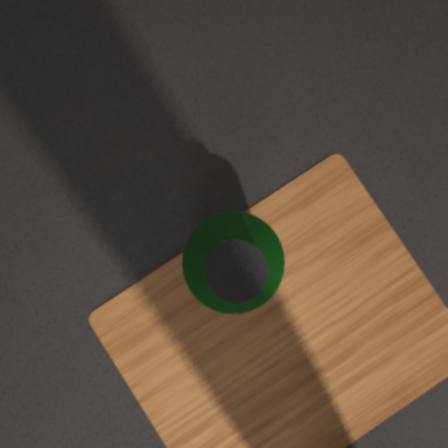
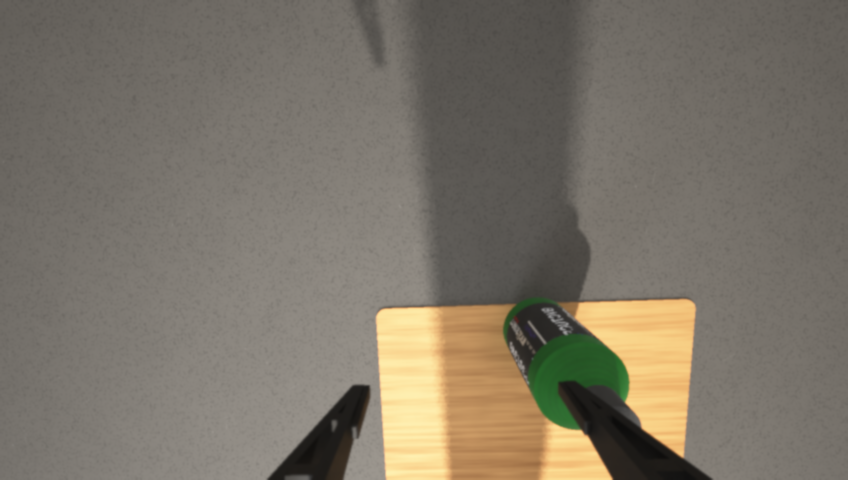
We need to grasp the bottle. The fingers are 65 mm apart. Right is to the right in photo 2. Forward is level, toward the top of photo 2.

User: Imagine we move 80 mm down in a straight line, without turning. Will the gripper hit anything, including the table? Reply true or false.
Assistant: false
